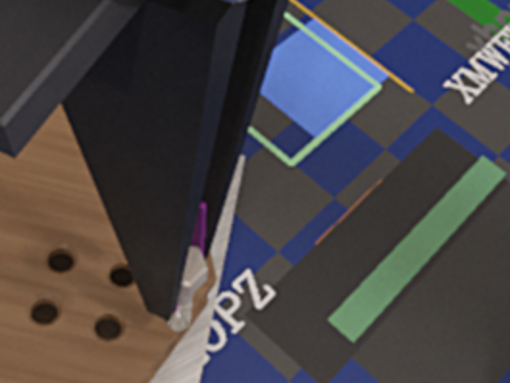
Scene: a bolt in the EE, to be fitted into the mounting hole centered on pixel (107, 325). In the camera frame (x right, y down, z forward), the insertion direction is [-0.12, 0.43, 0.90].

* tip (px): (177, 319)
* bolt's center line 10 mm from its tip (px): (178, 303)
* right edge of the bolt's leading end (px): (190, 321)
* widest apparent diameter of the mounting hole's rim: 28 px
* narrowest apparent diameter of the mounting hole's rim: 26 px
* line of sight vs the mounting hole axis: 21 deg
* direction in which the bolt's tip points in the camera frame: [-0.03, 0.53, 0.85]
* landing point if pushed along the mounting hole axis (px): (174, 332)
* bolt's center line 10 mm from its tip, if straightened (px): (181, 307)
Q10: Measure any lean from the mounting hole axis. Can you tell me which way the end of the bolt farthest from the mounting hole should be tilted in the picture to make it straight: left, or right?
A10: Right
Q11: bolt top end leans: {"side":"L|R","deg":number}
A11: {"side":"L","deg":6}
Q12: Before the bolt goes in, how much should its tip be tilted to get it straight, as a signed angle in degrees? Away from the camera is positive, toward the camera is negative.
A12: +6°
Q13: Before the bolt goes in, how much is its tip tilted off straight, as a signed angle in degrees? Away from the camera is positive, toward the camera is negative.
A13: -6°
